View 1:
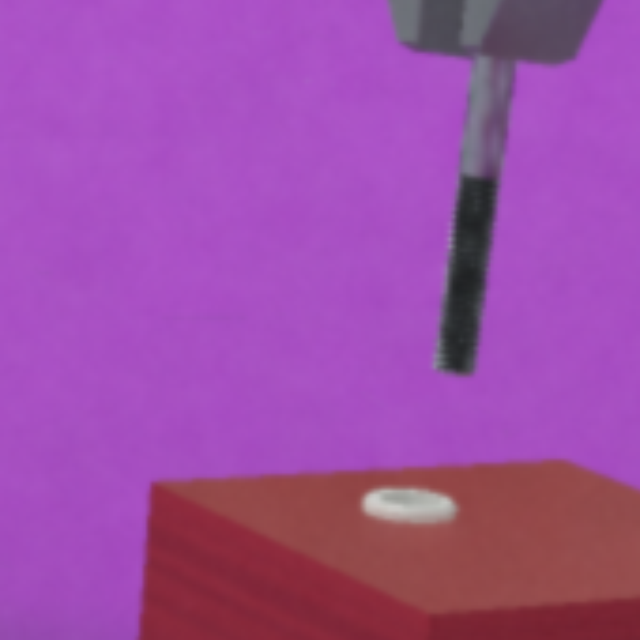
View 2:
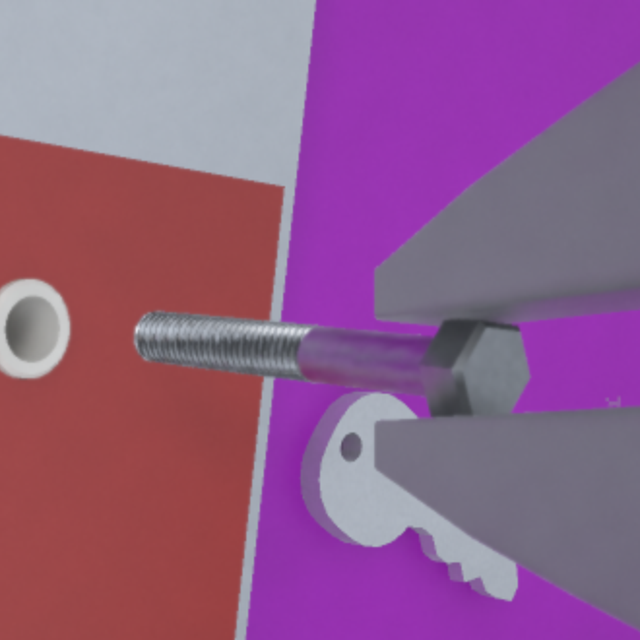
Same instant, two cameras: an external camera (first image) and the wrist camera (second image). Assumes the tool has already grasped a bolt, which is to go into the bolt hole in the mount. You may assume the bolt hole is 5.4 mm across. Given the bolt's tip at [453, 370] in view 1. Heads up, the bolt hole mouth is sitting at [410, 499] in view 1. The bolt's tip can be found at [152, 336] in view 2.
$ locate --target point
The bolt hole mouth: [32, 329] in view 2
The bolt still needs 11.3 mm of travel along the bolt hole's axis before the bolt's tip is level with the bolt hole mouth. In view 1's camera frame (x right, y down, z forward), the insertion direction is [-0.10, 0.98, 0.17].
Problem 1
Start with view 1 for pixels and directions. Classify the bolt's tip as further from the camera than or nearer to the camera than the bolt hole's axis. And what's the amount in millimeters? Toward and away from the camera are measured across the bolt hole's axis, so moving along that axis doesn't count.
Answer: Further, 1.8 mm

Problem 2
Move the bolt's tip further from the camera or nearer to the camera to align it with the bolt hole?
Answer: Nearer
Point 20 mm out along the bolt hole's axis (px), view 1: [430, 273]

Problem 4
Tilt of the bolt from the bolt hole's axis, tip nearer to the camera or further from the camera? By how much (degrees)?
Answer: Further, 1 deg

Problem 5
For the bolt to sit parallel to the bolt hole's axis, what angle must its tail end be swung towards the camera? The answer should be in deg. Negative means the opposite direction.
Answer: -1

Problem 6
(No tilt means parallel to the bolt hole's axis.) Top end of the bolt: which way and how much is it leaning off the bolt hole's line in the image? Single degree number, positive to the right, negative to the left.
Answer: 2°

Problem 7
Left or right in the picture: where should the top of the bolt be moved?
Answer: Left

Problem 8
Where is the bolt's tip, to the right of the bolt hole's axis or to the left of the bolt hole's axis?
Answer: Right

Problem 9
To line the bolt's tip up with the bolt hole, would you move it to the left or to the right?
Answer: Left
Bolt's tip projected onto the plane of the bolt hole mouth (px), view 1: [442, 497]
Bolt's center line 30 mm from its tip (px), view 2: [462, 370]
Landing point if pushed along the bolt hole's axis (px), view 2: [65, 332]
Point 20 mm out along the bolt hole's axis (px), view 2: [193, 335]
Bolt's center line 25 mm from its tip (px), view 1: [491, 88]

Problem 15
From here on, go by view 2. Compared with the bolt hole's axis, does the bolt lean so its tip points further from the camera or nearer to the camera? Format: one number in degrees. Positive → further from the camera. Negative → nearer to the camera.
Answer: -1

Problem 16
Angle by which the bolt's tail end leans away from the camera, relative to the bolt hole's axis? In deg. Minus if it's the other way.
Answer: 1

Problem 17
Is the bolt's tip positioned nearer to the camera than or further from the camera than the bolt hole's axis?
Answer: Further

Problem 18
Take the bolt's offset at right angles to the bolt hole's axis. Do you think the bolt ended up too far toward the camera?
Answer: No

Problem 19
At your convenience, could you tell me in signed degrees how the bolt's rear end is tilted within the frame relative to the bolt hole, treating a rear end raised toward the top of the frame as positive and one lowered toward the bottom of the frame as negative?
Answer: -3°
